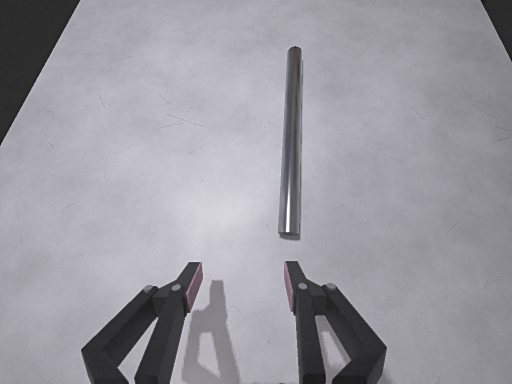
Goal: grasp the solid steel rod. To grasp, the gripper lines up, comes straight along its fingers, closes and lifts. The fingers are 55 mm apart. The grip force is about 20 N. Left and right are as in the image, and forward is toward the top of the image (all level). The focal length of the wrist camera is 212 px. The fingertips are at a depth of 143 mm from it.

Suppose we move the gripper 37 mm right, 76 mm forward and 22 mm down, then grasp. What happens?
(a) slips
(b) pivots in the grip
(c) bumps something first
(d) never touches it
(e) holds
a

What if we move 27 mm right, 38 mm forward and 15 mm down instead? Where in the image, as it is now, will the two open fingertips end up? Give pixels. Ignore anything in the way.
[245, 220] and [313, 219]

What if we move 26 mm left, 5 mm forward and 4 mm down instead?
[168, 262] and [246, 262]
